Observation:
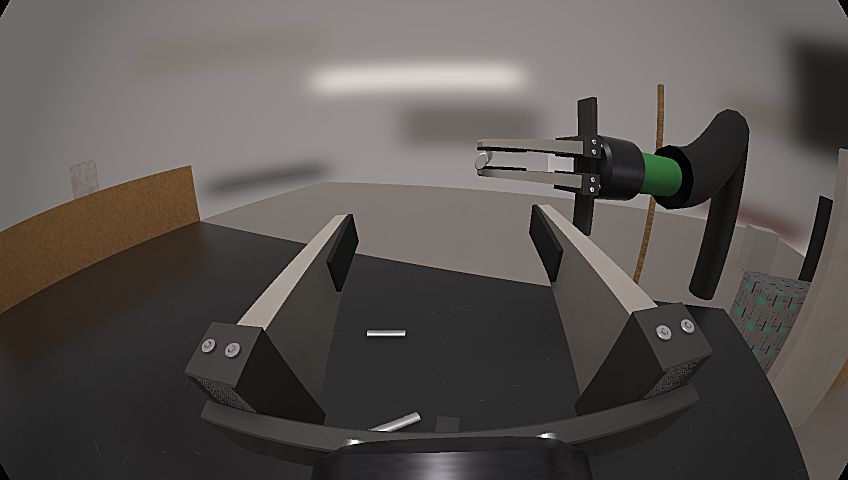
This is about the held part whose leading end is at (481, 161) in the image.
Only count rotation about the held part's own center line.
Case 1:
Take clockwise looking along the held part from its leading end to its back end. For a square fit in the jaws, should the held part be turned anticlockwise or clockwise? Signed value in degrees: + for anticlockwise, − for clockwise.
26
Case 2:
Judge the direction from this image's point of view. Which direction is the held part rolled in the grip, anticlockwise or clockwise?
Clockwise
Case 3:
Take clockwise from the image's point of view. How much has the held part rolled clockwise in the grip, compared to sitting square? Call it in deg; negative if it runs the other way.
26
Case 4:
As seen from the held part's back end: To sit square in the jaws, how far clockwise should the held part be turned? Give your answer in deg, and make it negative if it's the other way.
26
